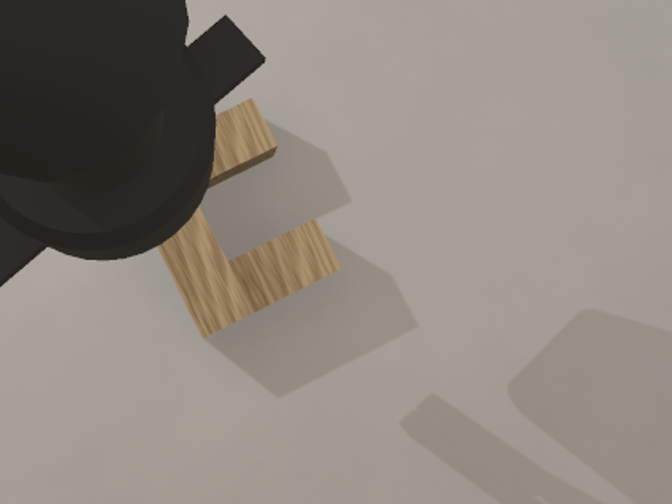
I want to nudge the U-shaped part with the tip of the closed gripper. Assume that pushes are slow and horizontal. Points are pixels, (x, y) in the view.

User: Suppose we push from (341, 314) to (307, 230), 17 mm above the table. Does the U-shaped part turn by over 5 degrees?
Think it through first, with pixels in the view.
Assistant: In the view, it goes mostly up.
The center of mass is at (218, 223).
The push's line passes right of the center of mass.
Pushing up, right of the center of mass, turns it counterclockwise.
Answer: Yes
